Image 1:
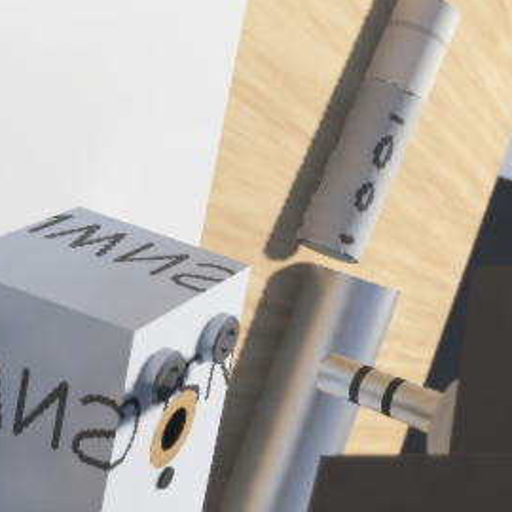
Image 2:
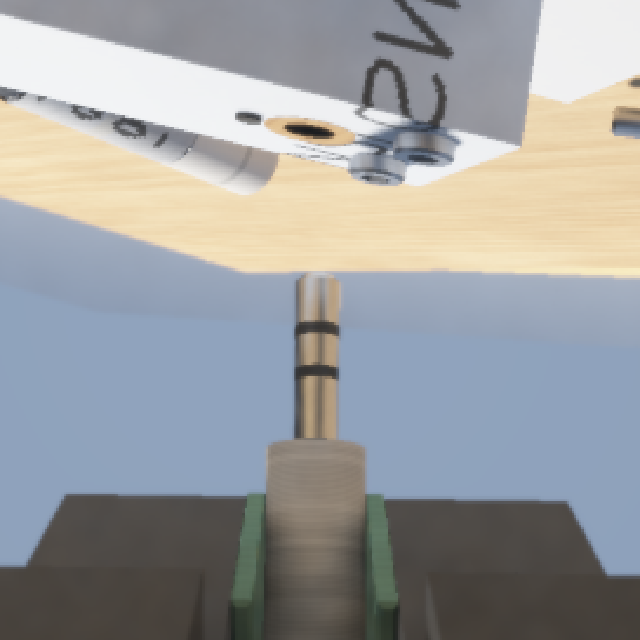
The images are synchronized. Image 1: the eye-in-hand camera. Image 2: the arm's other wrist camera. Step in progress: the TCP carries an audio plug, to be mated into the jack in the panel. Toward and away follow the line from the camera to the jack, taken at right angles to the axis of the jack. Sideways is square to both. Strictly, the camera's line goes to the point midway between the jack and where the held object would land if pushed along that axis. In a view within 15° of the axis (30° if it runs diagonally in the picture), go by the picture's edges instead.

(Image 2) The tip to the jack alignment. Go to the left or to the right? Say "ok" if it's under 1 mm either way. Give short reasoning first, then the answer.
Tip at (317, 276), jack at (309, 130)
Gap along the axis ≈ 9.1 mm
Pushed straight in, it lands at (335, 166)
Its miss has a component of 31.4 px to the right
Scale that way ≈ 12.9 px/mm
Offset = 31.4 / 12.9 = 2.4 mm
Final answer: Left
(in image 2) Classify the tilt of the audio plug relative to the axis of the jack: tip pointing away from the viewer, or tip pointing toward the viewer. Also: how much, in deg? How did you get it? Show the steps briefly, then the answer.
If it were straight, the audio plug would be seen about 81° from end-on
It's seen about 72° from end-on
Its back end leans 81 - 72 = 9° toward the viewer, so its tip points away from the viewer
Final answer: 9° away
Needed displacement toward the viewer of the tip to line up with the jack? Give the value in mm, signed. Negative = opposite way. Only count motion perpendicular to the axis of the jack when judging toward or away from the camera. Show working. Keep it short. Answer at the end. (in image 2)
Image 2: tip at (317, 276), jack at (309, 130)
Image 1: tip at (323, 369), jack at (173, 428)
Let g be the gap along the axis, d the offset away from image 2's camera, and s the offset to the right in image 2
s ≈ 2.4 mm
In image 2 it looks 11.3 mm out along the axis: 0.97 g + 0.25 d = 11.3
In image 1 it looks -9.3 mm across the axis (down is positive): -0.78 d - 0.63 s = -9.3
Solving: g = 9.1 mm, d = 10.0 mm
Final answer: 10.0
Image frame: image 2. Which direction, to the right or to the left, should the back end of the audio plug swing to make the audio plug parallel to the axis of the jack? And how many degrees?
8° left
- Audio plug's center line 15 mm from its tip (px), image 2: (315, 461)
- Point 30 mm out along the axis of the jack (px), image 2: (242, 534)
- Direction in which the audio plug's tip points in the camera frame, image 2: [0.02, -0.95, 0.31]
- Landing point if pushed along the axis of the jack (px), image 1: (236, 338)
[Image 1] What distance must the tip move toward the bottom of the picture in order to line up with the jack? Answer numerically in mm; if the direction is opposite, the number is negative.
9.1
